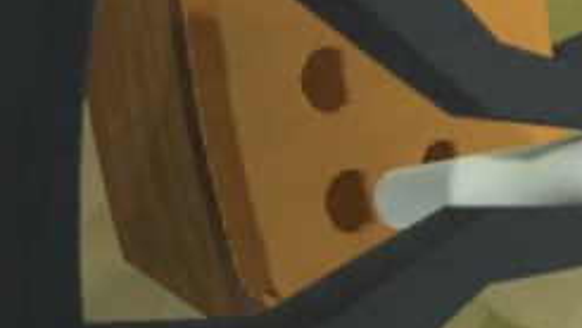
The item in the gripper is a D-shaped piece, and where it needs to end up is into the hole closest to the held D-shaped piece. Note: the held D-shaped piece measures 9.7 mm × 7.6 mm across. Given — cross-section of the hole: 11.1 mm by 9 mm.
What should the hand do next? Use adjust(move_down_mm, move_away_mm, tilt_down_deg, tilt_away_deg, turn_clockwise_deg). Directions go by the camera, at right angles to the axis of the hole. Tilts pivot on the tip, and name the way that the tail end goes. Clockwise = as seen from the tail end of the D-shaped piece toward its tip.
adjust(1.3, -3.6, 10, -6, -7)
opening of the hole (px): x=353, y=201
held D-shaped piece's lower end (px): x=396, y=199
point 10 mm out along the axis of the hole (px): x=380, y=205
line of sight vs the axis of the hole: 28°
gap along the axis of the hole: 9.0 mm
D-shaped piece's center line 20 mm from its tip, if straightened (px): x=462, y=208
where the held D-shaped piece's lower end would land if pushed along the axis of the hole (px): x=371, y=196
